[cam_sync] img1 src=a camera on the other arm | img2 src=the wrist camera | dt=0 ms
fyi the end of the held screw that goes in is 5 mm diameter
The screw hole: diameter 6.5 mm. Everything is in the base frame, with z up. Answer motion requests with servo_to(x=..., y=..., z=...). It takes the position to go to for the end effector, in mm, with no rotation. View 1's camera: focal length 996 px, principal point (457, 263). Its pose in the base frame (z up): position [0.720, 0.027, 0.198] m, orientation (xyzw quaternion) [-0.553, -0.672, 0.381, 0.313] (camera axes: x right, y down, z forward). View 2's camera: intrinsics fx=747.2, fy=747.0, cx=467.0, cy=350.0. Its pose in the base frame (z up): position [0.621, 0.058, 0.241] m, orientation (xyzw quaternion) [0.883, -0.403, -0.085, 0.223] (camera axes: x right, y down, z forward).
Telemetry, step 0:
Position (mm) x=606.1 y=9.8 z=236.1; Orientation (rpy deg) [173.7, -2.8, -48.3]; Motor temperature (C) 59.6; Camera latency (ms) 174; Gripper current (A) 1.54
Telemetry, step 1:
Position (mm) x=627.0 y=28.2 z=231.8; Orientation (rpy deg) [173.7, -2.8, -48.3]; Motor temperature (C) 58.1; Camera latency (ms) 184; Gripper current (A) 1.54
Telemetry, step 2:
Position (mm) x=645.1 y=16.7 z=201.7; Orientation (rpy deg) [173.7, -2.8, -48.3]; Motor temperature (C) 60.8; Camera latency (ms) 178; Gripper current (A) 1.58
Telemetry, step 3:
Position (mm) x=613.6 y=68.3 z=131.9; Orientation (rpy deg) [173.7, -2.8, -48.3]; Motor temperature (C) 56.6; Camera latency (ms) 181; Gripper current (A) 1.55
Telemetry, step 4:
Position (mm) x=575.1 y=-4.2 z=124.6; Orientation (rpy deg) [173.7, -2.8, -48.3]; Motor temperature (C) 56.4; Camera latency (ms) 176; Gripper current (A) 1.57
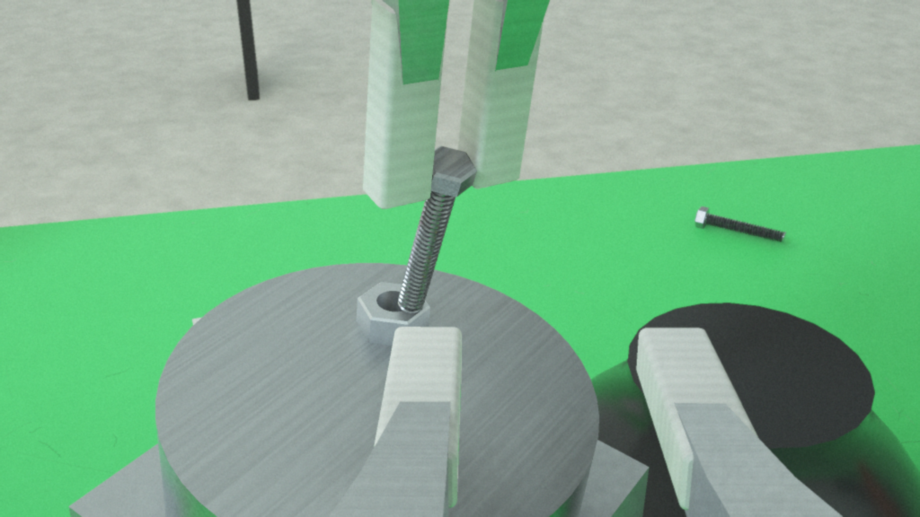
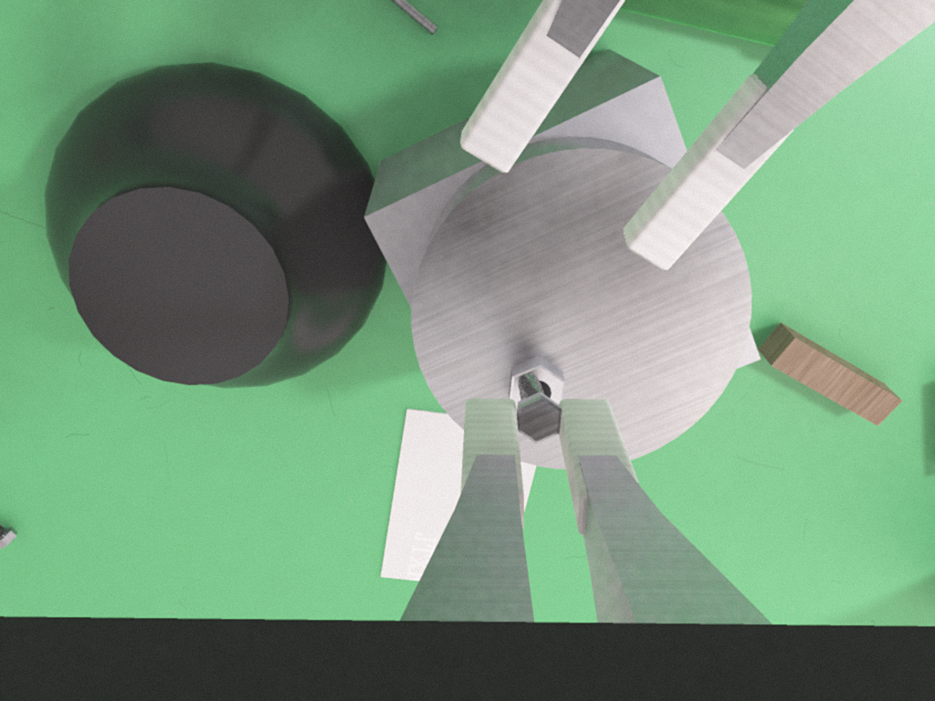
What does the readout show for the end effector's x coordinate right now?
575.1 mm
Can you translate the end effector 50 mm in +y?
servo_to(x=575.1, y=45.8, z=124.6)
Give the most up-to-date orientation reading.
[173.7, -2.8, -48.3]
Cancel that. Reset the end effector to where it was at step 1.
servo_to(x=627.0, y=28.2, z=231.8)
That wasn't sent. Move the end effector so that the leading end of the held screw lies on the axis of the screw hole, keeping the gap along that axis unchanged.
servo_to(x=574.4, y=-7.5, z=125.0)
